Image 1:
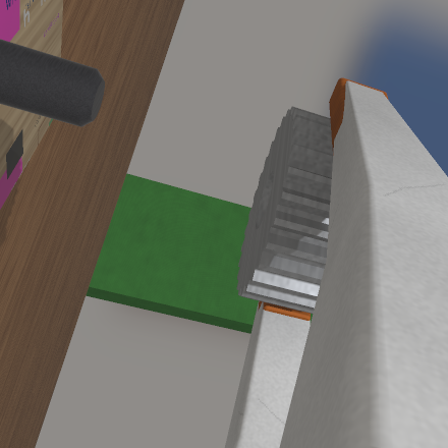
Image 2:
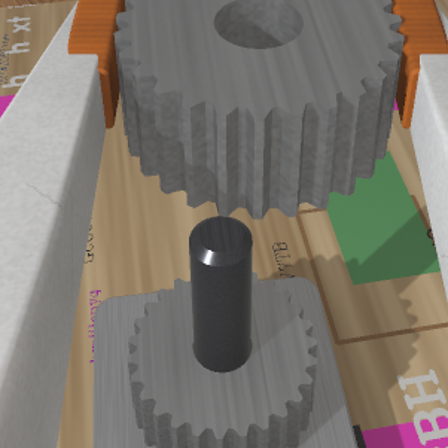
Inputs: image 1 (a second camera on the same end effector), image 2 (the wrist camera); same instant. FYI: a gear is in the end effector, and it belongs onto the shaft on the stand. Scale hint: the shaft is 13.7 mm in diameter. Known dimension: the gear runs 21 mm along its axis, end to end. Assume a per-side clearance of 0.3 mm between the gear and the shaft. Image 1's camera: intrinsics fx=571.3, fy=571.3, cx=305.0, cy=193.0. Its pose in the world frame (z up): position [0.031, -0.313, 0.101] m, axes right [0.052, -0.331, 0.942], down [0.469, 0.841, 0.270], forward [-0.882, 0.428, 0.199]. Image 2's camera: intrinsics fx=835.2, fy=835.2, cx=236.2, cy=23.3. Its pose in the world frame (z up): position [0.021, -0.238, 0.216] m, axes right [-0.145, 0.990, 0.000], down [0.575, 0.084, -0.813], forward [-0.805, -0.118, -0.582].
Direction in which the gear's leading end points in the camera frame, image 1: [-0.94, -0.27, -0.20]

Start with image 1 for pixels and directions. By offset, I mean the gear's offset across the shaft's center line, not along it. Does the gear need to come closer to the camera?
No.

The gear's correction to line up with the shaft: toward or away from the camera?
Away
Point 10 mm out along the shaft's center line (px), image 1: (141, 113)
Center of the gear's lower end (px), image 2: (256, 118)

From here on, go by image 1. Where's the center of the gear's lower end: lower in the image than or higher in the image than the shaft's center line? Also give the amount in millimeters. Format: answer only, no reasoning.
Lower, 11 mm

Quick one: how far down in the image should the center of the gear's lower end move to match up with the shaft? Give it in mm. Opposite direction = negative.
-11
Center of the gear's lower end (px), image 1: (264, 200)
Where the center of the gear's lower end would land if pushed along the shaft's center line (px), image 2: (253, 274)
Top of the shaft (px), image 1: (98, 100)
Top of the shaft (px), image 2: (220, 234)
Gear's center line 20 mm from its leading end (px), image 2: (258, 24)
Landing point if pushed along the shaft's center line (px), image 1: (80, 148)
